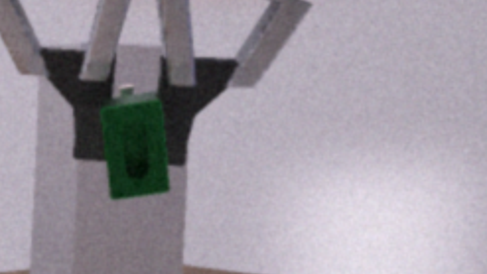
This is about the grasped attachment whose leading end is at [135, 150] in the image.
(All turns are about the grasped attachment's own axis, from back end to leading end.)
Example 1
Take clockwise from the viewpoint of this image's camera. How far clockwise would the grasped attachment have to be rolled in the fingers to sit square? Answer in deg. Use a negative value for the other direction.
12
